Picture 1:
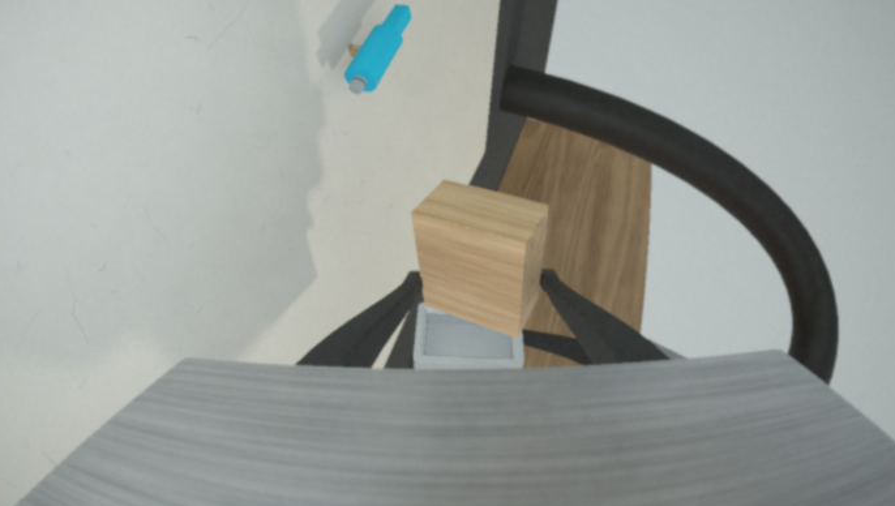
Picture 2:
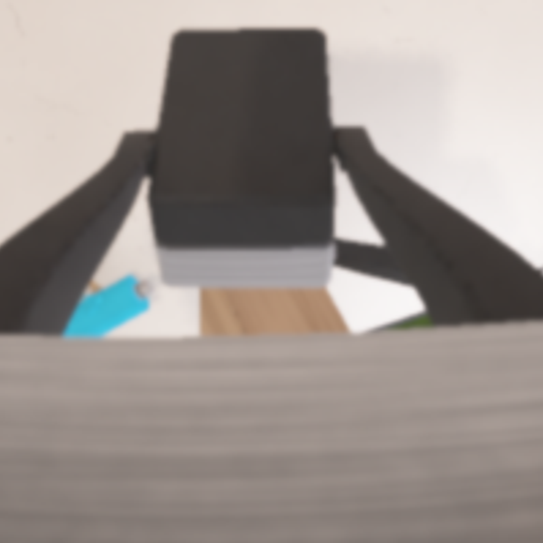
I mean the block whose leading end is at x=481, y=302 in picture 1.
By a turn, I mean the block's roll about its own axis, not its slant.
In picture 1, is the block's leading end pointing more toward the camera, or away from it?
away
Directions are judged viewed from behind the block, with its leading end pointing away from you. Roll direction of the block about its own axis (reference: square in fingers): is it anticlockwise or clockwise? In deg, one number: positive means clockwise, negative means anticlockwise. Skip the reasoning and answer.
26
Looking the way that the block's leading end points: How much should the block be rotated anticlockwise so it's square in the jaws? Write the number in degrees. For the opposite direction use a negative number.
26
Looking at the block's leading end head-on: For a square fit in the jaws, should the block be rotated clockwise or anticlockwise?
clockwise
